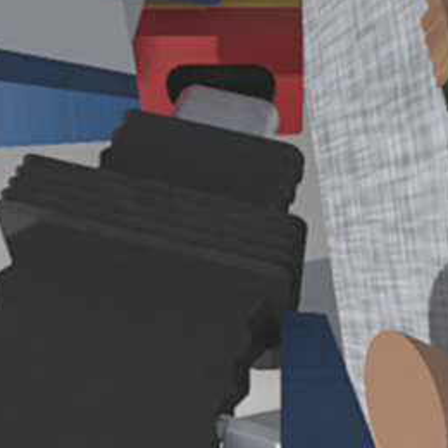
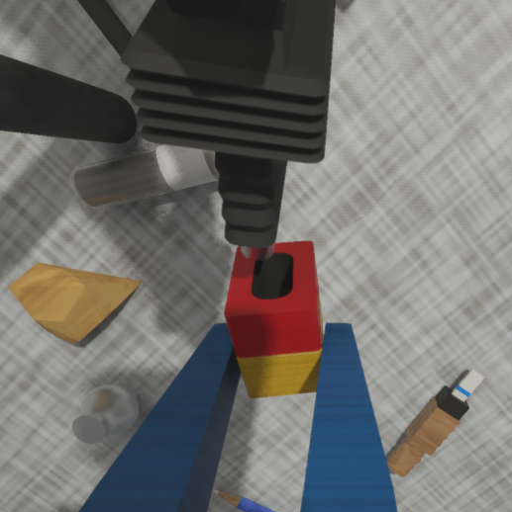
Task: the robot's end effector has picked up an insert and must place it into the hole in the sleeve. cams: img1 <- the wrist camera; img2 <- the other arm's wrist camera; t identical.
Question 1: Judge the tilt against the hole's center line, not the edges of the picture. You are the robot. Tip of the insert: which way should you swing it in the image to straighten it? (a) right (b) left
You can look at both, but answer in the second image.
a
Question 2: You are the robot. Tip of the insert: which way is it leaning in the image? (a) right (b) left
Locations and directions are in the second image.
b
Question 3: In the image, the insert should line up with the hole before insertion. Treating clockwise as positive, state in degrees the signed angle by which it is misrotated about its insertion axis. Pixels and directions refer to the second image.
+5°
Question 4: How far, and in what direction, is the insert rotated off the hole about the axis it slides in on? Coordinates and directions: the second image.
5 degrees clockwise
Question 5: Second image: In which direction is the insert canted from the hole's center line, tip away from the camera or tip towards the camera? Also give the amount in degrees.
16° away
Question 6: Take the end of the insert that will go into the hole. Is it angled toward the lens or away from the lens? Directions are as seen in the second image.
Away from the lens
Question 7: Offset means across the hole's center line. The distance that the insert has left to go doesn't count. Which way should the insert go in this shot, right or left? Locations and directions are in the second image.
It should go right.
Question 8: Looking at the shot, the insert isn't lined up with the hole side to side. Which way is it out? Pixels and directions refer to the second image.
Left
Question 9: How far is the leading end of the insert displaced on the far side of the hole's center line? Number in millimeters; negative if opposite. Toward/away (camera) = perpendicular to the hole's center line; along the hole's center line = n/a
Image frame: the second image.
2.3
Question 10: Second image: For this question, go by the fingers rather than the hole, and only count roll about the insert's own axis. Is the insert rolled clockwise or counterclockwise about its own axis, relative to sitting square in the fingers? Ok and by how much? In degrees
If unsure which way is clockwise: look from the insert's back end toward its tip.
4° clockwise
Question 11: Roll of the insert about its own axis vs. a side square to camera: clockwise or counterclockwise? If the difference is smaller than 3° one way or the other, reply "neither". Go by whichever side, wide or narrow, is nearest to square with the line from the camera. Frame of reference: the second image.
Clockwise
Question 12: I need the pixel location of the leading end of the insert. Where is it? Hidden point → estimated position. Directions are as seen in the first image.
[230, 108]
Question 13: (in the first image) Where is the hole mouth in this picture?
[221, 88]
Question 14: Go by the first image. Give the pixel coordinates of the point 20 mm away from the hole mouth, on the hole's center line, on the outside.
[213, 152]
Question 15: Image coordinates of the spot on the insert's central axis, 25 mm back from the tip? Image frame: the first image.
[181, 215]
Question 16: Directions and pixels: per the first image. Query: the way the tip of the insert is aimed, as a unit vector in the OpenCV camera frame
[0.25, -0.81, 0.54]
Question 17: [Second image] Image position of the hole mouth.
[273, 274]
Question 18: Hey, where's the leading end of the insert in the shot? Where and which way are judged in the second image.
[260, 233]
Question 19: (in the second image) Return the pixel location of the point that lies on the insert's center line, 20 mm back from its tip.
[256, 144]
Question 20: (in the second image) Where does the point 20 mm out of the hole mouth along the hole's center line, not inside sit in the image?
[255, 183]
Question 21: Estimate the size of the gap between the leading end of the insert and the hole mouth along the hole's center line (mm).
8.8
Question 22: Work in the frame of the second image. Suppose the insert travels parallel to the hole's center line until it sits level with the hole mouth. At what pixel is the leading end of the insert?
[268, 269]
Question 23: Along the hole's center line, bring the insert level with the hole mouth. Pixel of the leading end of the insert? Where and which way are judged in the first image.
[233, 81]
